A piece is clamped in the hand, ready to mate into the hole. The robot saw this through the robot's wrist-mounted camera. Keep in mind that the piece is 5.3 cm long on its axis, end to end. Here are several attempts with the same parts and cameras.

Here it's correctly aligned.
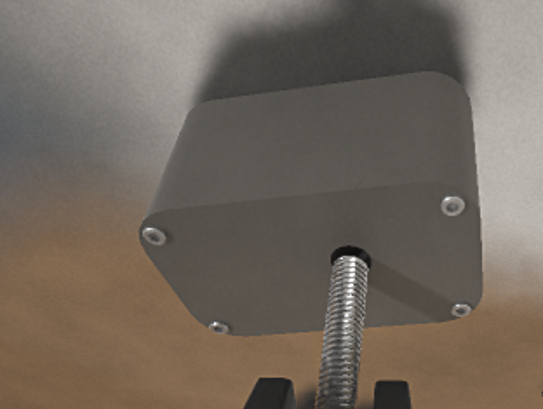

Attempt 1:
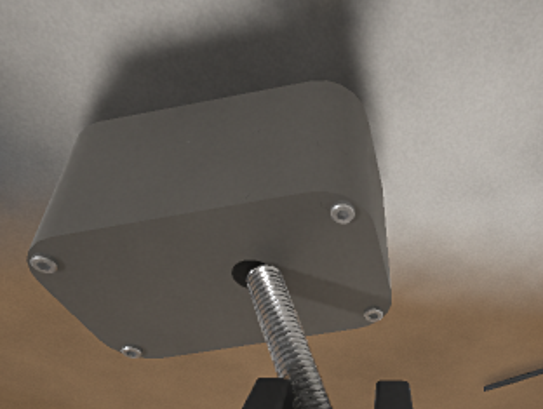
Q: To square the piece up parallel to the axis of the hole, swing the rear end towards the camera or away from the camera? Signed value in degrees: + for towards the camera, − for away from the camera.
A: -6
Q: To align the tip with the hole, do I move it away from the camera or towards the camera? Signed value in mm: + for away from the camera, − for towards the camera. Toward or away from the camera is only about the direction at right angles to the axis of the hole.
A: 1
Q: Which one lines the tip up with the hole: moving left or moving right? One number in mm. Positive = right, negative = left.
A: -2
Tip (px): (263, 277)
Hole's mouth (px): (253, 275)
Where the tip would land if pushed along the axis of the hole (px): (264, 273)

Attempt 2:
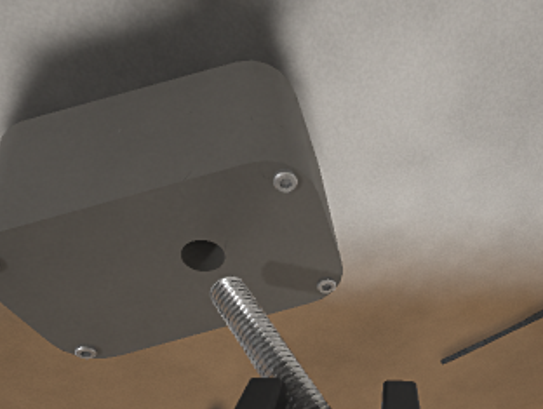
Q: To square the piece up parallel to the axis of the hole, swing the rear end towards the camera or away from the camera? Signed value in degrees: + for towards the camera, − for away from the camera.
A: -6
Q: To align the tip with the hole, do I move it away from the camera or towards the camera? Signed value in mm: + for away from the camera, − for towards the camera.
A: 0
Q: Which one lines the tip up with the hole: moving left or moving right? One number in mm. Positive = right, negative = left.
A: -5
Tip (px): (226, 289)
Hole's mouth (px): (203, 256)
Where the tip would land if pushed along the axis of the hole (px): (224, 258)

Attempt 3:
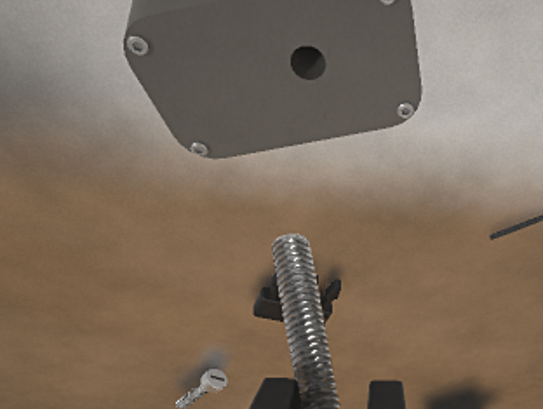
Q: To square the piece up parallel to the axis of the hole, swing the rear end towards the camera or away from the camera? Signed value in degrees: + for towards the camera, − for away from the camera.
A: 6
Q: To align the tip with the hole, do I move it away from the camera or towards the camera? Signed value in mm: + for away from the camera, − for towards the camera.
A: 2
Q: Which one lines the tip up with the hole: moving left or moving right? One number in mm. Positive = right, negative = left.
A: 4
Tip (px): (290, 244)
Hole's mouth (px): (308, 63)
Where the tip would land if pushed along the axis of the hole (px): (291, 54)

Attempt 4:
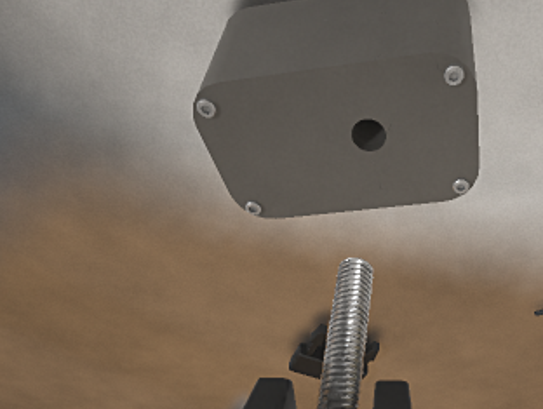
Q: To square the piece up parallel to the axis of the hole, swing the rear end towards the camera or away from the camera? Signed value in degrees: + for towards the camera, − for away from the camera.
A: -1
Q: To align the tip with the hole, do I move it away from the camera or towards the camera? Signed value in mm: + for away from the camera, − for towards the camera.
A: -2
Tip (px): (356, 269)
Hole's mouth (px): (368, 135)
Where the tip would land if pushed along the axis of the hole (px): (368, 142)

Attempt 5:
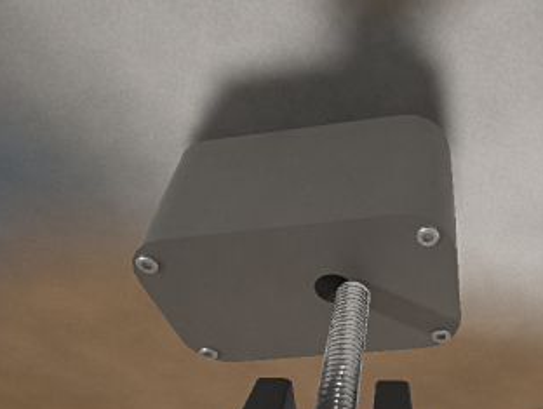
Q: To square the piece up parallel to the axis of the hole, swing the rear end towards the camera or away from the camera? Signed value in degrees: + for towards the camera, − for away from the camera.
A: -8
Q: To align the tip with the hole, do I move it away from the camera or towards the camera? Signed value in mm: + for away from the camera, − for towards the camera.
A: 1
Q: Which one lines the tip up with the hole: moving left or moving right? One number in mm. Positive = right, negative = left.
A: -5
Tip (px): (353, 294)
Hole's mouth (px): (334, 289)
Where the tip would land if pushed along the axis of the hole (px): (354, 288)

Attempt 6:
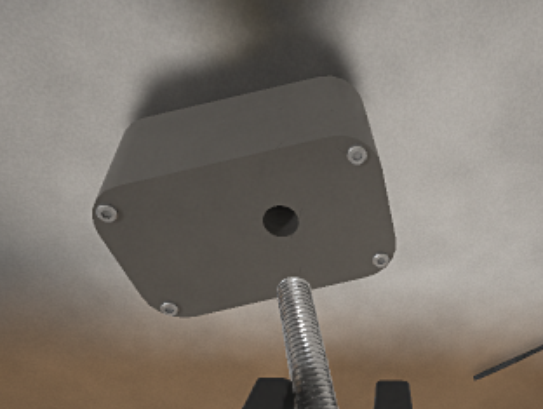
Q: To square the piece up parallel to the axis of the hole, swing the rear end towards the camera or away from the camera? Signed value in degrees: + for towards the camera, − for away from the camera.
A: -1
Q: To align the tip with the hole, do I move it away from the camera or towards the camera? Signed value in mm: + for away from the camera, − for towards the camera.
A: 0
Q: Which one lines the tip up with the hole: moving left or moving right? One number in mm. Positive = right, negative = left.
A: -2
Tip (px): (293, 290)
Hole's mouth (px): (281, 221)
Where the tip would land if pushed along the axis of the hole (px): (290, 220)

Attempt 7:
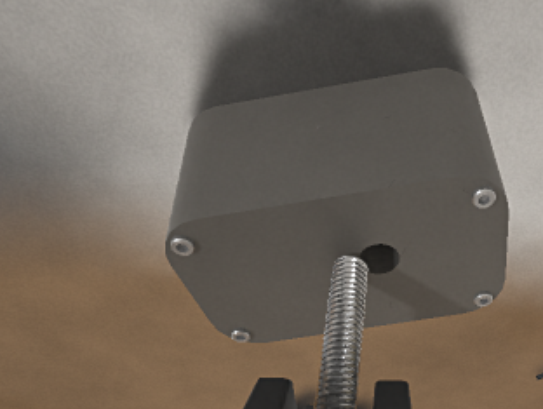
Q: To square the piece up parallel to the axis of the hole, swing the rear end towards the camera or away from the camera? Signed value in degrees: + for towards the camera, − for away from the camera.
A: 0
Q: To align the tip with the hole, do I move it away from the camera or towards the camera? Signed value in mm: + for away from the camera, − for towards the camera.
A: 1
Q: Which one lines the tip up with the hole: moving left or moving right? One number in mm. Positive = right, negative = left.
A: 7
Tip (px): (350, 267)
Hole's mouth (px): (379, 259)
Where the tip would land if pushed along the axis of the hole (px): (350, 259)
